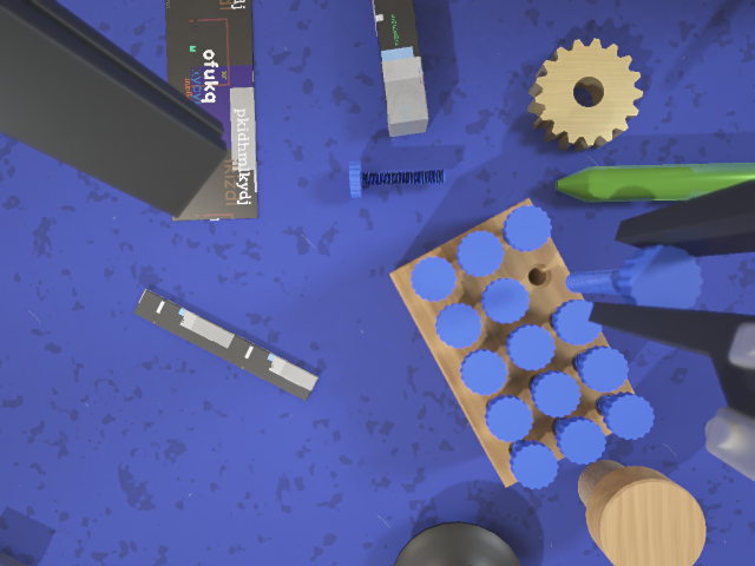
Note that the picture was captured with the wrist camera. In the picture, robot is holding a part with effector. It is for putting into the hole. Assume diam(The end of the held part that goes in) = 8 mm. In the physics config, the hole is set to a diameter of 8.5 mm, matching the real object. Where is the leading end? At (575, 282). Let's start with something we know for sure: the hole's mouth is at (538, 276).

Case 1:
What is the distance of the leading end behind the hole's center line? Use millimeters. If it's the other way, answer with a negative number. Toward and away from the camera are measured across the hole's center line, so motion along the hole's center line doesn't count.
+1.1
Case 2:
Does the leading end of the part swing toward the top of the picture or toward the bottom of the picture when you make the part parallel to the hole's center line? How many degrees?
Down, 1°
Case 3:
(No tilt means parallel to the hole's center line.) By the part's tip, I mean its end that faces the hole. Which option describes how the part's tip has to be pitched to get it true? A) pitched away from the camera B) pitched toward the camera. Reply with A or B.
A
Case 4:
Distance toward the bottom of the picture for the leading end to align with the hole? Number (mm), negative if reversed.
-3.3
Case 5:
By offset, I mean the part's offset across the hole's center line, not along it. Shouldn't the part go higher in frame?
Yes
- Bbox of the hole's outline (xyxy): [529, 267, 547, 285]
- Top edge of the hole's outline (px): (538, 267)
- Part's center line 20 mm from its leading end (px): (603, 282)
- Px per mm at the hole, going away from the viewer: 2.2
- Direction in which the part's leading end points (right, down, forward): [-0.01, -0.03, 1.00]
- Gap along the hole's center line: 35.8 mm
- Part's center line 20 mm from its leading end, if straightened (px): (601, 281)
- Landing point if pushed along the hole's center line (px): (541, 283)
